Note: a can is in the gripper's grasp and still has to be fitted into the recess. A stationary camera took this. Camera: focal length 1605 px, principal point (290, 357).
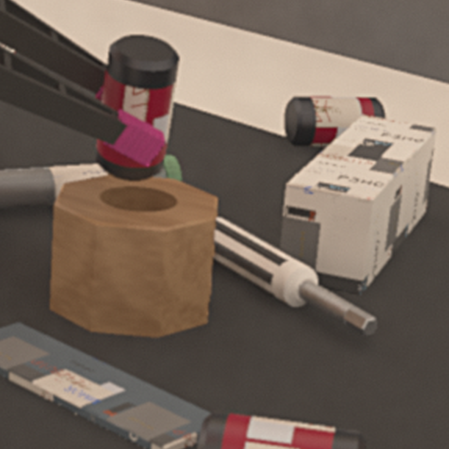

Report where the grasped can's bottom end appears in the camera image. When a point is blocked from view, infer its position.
(128, 166)
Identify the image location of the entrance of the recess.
(138, 198)
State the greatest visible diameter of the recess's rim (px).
78
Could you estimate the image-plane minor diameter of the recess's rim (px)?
25
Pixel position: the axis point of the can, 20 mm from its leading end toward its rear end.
(136, 112)
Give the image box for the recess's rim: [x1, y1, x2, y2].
[99, 186, 177, 212]
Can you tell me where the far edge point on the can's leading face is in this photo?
(130, 152)
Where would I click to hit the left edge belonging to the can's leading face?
(100, 163)
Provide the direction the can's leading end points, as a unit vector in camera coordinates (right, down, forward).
[-0.18, 0.79, 0.59]
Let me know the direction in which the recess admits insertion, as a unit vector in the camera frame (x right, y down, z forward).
[-0.10, 0.91, 0.40]
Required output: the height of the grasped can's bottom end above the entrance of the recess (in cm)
0.99
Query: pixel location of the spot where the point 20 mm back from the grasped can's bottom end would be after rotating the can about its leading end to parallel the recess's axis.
(132, 106)
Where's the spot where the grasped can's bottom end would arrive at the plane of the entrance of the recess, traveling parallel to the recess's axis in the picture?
(126, 195)
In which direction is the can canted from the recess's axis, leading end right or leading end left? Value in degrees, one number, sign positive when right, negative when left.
-4
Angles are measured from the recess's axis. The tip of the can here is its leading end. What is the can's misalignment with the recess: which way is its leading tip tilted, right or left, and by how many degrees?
Left, 4 degrees
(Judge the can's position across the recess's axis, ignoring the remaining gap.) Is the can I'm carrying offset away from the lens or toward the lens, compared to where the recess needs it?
It's offset away from the lens.
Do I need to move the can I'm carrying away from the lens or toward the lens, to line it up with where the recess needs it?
I need to move it toward the lens.
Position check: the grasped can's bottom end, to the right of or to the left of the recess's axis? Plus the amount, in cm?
0.39 cm left
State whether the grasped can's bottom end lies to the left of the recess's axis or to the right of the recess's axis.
Left
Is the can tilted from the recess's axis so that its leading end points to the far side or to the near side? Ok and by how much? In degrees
13° to the far side
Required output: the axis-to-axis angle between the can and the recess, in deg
13
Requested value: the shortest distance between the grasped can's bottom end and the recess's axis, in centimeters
0.46
